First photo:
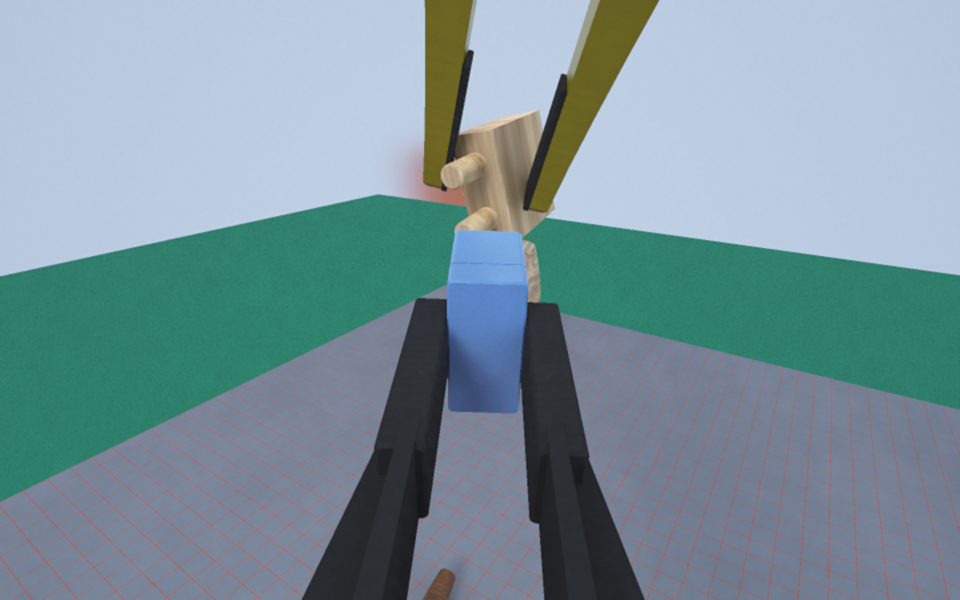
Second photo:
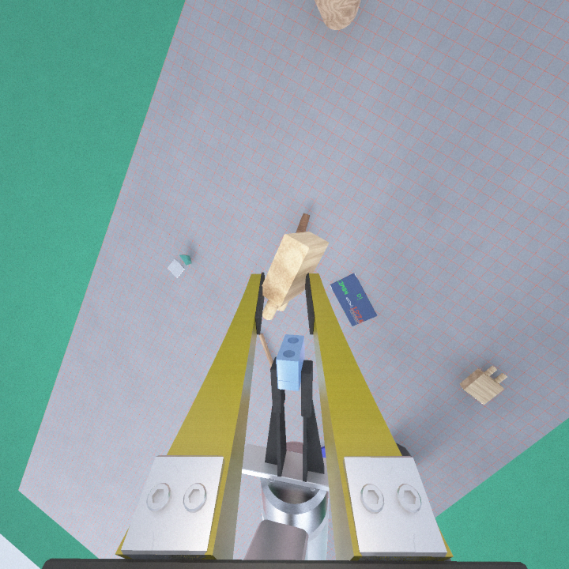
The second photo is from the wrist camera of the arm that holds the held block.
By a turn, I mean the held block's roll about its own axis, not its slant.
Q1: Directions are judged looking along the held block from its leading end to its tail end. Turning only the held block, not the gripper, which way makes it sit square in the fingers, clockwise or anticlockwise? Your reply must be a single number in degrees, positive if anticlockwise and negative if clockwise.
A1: -28

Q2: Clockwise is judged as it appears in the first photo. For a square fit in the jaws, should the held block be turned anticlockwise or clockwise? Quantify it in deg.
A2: 28° clockwise

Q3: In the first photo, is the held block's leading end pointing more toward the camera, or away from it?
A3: toward

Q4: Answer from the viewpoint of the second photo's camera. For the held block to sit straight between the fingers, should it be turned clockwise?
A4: no
